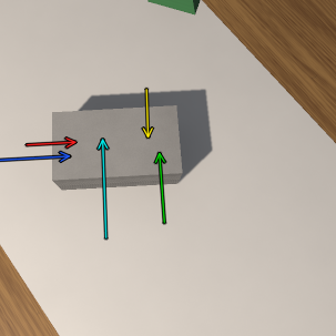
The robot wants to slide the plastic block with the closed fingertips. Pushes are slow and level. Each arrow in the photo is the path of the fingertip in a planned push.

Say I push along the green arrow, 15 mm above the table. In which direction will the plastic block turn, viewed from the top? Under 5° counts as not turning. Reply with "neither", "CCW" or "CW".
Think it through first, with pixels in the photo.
The push goes from (164, 222) to (159, 153).
In the photo, it goes mostly up.
The center of mass is at (117, 149).
The push's line passes right of the center of mass.
Pushing up, right of the center of mass, turns it counterclockwise.
Answer: CCW
